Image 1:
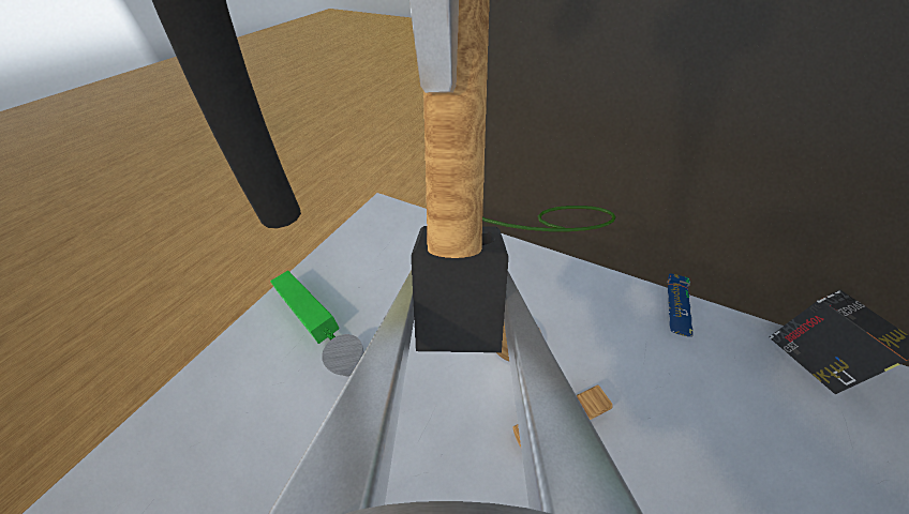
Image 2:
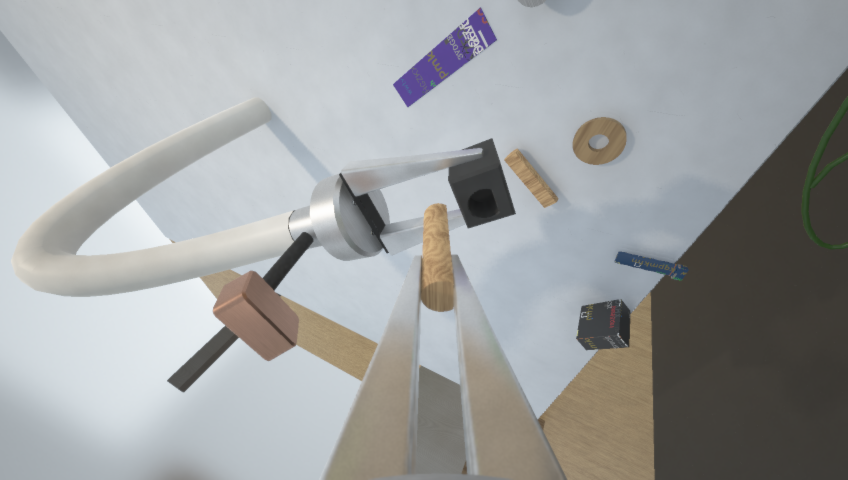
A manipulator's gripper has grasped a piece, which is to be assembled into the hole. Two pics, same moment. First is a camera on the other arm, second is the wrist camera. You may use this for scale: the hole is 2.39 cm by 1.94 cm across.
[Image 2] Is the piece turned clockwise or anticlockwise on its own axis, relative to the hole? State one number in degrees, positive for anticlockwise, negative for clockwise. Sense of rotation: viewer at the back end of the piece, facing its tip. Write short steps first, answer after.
Across its tip, its midline runs from x=426, y=216 to x=449, y=215
Matched to the hole, that would run from x=427, y=220 to x=448, y=212
So it's rolled about 21° clockwise
So: -21
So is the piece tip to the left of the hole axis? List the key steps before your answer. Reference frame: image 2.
Tip at x=438, y=216, hole at x=485, y=204
Gap along the axis ≈ 7.1 mm
Pushed straight in, it lands at x=438, y=211
Its miss has a component of 46.7 px to the left
Scale that way ≈ 1.38 px/mm
Offset = 46.7 / 1.38 = 33.8 mm
So: Yes
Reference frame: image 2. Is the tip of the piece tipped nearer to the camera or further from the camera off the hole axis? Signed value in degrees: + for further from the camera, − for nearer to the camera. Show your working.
Tip at x=438, y=216
50 mm back along its center line: x=439, y=257
If it were straight, that would be at x=434, y=259
The difference has a component of 1.6 px nearer to the camera
At about 1.33 px/mm, that's 1.6 / 1.33 = 1.2 mm
Its back end leans asin(1.2 / 50) = 1° that way, so its tip points further from the camera
So: 1
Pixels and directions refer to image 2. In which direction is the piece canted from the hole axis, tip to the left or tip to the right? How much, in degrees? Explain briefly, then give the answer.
Tip at x=438, y=216
50 mm back along its center line: x=439, y=257
If it were straight, that would be at x=434, y=259
The difference has a component of 5.3 px to the right
At about 1.69 px/mm, that's 5.3 / 1.69 = 3.1 mm
Its back end leans asin(3.1 / 50) = 4° that way, so its tip points to the left
So: 4° left
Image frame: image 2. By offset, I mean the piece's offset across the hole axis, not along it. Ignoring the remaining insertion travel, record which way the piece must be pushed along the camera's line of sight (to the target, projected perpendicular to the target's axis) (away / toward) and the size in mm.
Toward, 3.7 mm
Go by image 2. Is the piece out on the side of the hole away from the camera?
Yes
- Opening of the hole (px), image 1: x=469, y=236
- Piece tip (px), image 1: x=454, y=248
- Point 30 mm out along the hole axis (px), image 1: x=470, y=174
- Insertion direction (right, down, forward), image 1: [0.00, 0.92, 0.40]
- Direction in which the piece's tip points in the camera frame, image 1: [0.00, 0.94, 0.33]
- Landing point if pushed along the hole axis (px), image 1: x=454, y=265
